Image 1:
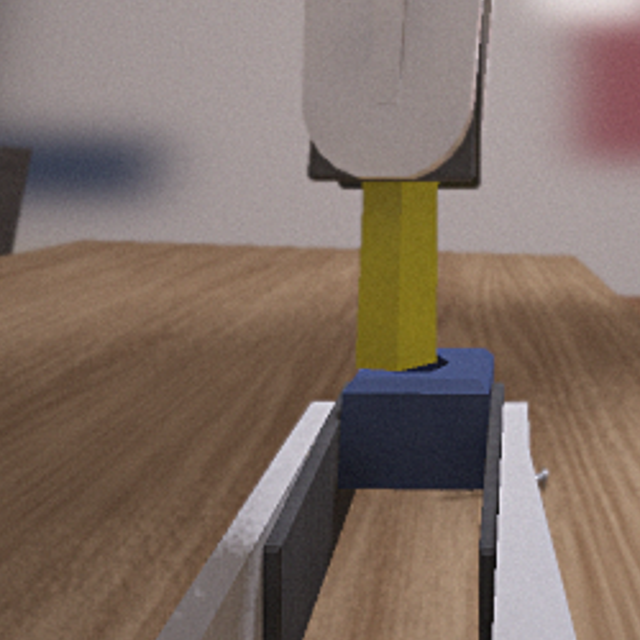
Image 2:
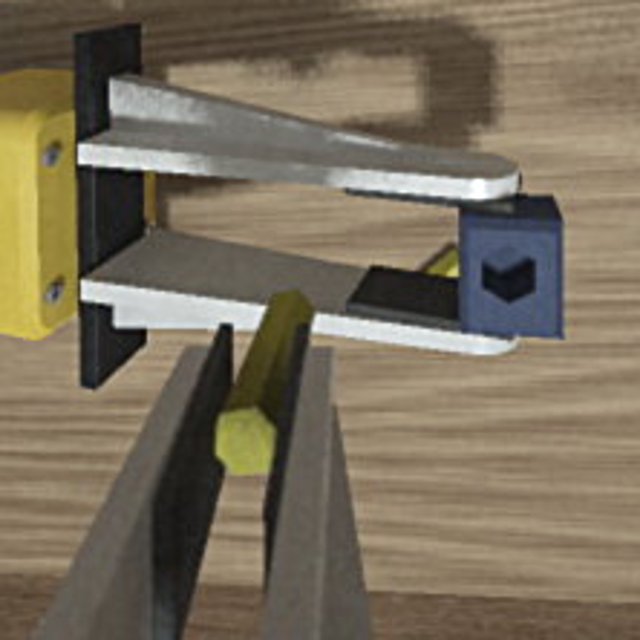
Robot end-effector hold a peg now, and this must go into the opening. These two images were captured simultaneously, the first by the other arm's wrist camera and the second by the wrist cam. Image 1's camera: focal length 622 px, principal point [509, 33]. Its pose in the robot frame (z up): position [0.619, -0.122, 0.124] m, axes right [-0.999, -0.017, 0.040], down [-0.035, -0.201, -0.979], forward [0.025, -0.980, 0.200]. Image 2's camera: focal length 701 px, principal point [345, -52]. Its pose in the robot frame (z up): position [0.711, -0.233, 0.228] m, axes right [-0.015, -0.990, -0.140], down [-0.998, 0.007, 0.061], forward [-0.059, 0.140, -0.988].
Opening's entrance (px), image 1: [416, 362]
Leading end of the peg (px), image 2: [290, 314]

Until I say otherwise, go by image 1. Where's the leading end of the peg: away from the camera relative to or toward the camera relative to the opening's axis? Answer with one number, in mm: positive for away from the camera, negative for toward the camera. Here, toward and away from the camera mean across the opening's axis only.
-42.4

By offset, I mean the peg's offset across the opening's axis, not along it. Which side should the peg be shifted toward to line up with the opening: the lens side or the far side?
the far side
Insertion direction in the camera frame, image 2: [0.14, -0.02, 0.99]
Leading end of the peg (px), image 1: [395, 358]
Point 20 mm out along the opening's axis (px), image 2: [518, 330]
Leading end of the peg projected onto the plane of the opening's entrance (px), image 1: [391, 481]
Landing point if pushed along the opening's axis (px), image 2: [304, 281]
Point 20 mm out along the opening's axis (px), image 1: [420, 247]
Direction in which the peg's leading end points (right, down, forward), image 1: [0.01, 0.97, -0.23]
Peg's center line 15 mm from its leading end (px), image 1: [399, 227]
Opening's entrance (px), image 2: [508, 274]

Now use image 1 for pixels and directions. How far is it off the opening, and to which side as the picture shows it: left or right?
3.0 mm to the left

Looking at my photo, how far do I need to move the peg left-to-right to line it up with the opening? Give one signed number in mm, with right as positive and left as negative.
+3.0 mm
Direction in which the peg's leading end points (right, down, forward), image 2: [0.11, -0.01, 0.99]

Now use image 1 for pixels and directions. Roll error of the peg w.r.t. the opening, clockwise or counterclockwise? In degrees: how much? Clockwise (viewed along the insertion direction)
17 degrees clockwise
